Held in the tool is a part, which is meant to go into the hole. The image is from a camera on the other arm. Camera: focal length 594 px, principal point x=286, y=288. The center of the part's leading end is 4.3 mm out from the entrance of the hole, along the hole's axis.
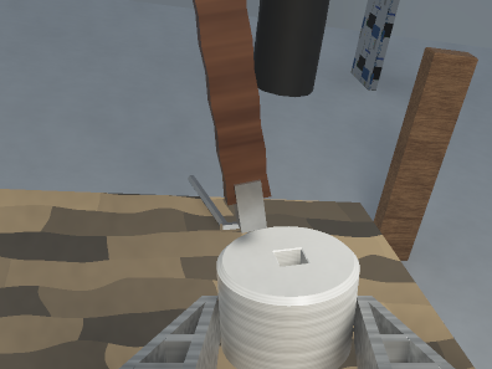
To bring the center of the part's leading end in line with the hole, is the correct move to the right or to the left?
Right

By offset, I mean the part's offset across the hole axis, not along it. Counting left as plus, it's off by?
6.1 mm
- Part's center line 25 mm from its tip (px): x=227, y=56

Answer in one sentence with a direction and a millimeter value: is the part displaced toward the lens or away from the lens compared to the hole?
It is displaced 2.2 mm away from the lens.

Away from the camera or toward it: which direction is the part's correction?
Toward the camera.

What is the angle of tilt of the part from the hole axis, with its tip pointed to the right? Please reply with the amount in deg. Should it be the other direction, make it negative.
6.5

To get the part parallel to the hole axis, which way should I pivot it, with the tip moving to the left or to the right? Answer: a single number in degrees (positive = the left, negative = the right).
6.5
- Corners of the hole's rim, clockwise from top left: x=273, y=251, x=301, y=248, x=308, y=262, x=280, y=266
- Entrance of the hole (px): x=291, y=256
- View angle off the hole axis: 58.2°

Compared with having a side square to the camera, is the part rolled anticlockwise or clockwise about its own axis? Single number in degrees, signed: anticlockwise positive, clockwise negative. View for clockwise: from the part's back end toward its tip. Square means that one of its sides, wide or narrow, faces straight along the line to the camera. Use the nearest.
8.8
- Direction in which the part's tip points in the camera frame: [0.09, 0.82, 0.56]
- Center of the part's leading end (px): x=251, y=225

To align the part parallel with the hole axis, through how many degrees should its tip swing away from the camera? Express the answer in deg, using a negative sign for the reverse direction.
0.7
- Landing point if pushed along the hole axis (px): x=252, y=249
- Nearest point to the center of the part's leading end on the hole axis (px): x=291, y=232
